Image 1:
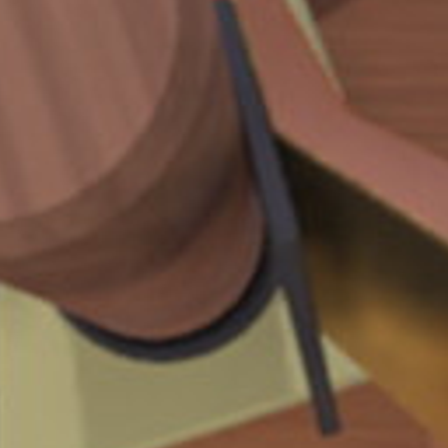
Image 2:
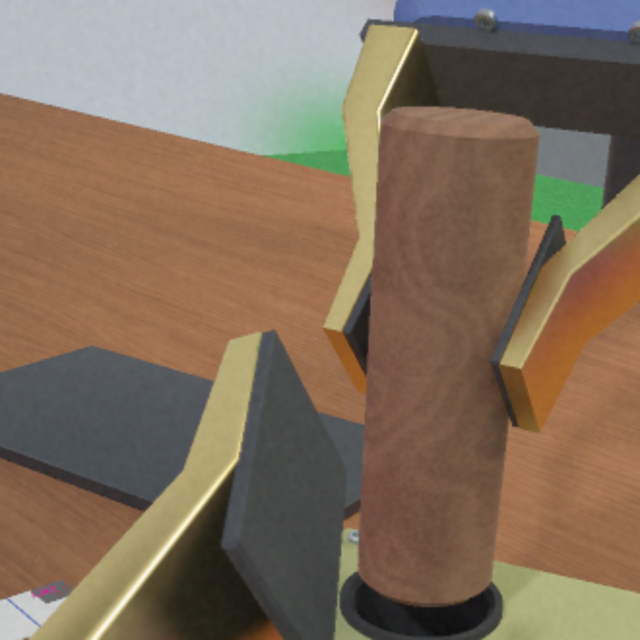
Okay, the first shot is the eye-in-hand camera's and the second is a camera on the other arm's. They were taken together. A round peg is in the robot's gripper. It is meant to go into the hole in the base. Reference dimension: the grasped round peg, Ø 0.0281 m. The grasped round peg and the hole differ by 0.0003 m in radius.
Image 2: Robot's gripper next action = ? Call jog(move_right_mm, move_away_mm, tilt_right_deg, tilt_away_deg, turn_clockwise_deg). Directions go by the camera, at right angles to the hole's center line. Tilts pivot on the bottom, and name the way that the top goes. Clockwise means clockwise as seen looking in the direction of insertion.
jog(-0.2, -0.1, 0, 0, 0)
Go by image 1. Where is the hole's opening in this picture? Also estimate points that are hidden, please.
(159, 235)
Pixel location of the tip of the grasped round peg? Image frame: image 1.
(154, 231)
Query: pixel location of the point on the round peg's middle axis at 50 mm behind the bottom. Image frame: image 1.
(92, 159)
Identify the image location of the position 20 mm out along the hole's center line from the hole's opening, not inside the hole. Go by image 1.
(141, 211)
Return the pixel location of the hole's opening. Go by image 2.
(421, 596)
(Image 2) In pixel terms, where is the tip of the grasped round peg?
(424, 577)
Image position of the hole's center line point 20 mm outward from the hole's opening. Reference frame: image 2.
(427, 511)
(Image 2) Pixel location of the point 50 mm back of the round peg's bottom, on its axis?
(442, 347)
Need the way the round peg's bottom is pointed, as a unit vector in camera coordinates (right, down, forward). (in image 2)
[-0.08, 0.91, 0.40]
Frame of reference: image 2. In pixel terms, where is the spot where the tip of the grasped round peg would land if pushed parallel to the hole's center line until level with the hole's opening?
(423, 596)
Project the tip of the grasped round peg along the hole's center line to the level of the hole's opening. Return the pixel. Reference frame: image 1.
(158, 237)
